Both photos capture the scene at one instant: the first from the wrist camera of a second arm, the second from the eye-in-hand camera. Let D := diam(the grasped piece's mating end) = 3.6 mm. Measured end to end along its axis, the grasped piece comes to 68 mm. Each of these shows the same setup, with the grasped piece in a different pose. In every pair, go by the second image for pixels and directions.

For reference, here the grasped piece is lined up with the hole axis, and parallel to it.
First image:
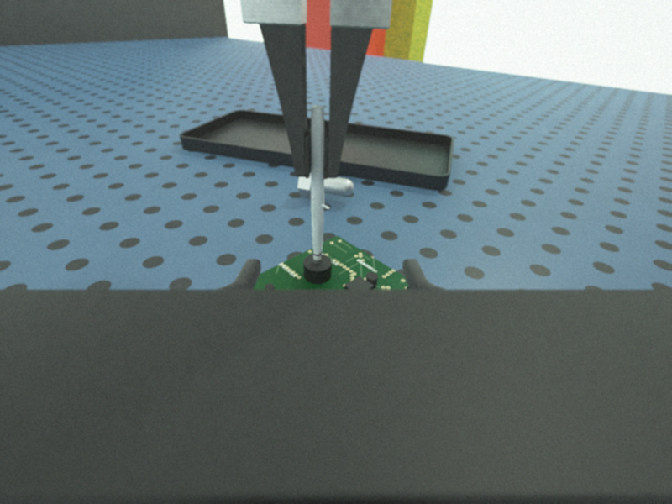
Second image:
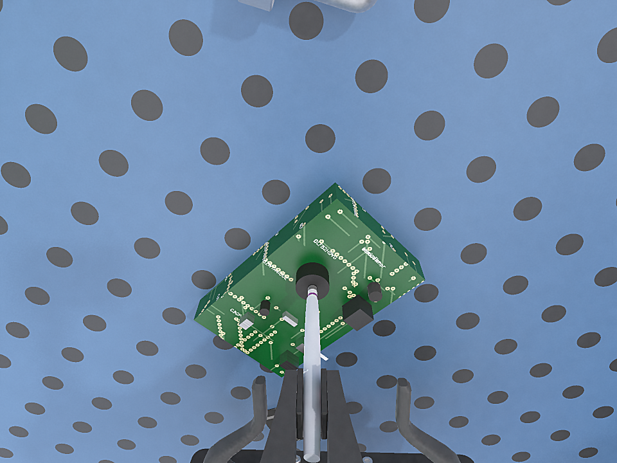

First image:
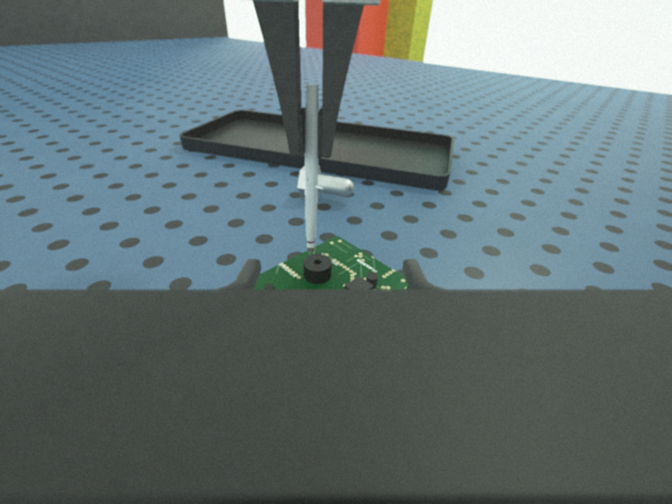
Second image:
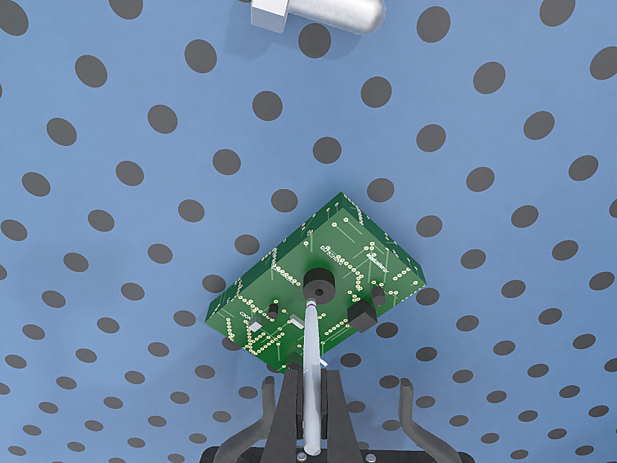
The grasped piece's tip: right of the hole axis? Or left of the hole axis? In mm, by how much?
Left, 3.2 mm
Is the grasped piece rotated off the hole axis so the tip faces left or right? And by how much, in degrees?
Left, 0.6°
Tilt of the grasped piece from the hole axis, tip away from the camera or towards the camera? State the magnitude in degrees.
Away, 8.1°
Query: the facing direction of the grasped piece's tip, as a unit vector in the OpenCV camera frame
[0.00, -0.41, 0.91]
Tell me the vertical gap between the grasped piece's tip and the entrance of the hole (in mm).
6.0 mm

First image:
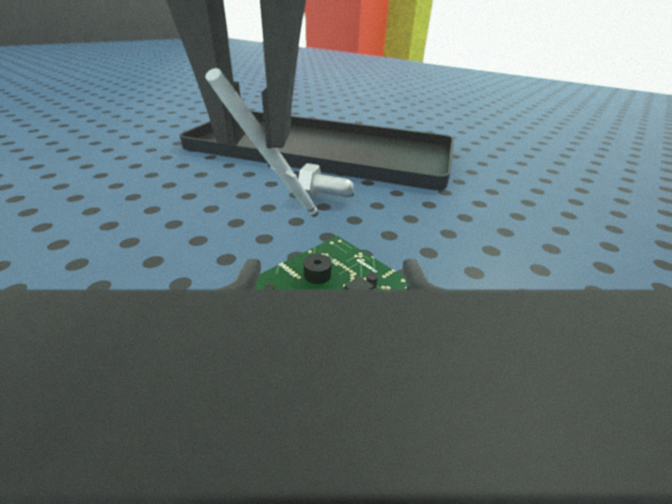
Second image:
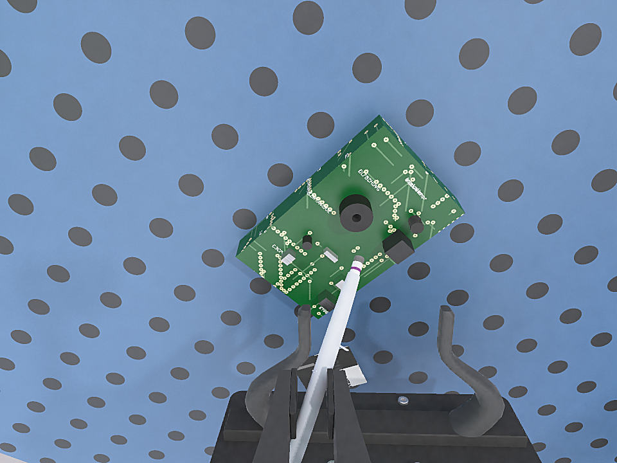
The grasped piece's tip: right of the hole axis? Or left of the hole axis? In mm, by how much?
Left, 1.2 mm
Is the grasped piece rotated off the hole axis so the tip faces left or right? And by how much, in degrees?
Right, 24.0°
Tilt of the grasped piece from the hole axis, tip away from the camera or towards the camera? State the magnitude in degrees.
Towards, 25.8°
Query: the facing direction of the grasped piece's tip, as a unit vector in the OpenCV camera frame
[0.33, -0.83, 0.44]
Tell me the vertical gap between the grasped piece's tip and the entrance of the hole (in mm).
26.3 mm

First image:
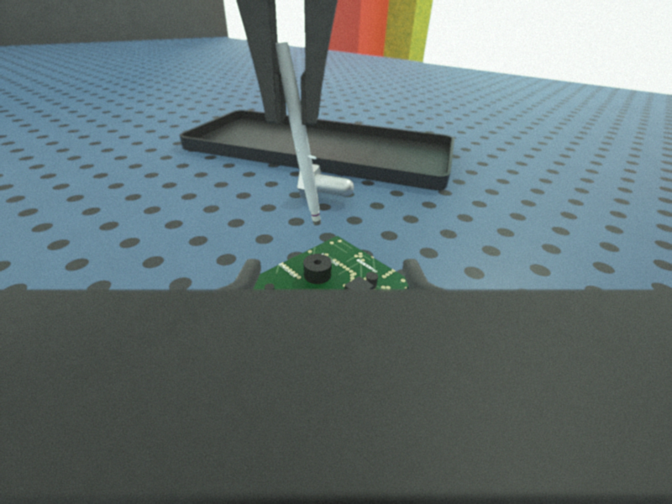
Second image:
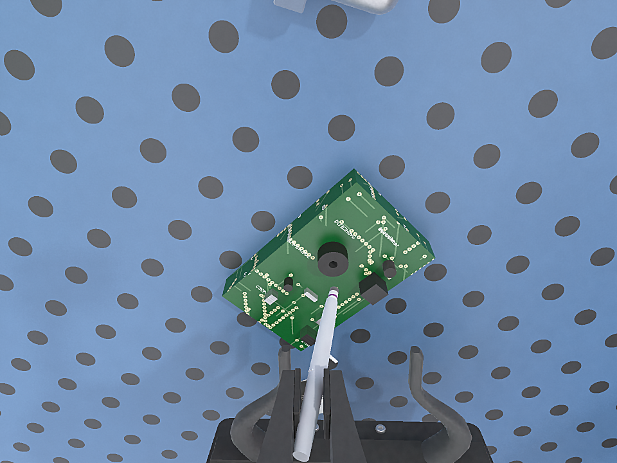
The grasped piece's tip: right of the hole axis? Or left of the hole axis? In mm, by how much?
Left, 0.1 mm
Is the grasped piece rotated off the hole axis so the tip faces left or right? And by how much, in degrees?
Right, 9.6°
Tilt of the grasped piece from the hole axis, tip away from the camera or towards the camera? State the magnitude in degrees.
Away, 0.9°
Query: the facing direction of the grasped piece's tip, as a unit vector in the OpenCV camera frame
[0.18, -0.53, 0.83]
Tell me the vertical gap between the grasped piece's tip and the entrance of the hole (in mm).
19.5 mm

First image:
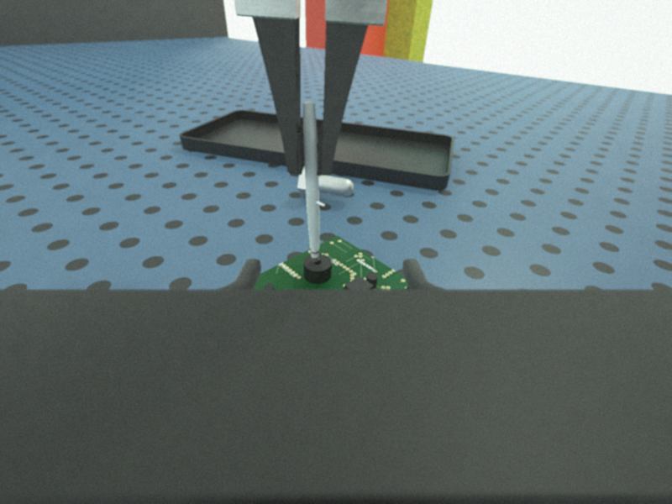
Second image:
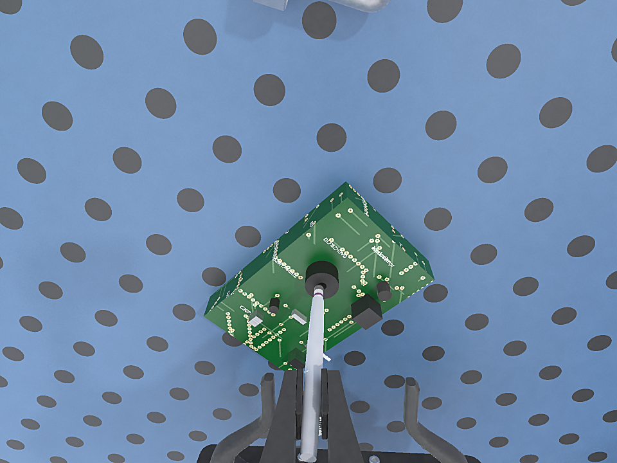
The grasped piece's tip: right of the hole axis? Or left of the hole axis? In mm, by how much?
Left, 1.1 mm
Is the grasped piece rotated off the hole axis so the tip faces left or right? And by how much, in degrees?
Right, 1.6°
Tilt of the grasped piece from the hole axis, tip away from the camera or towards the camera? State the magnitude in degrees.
0.0°
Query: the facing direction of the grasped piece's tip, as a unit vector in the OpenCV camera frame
[0.06, -0.54, 0.84]
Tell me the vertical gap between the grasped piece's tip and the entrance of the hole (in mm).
1.4 mm
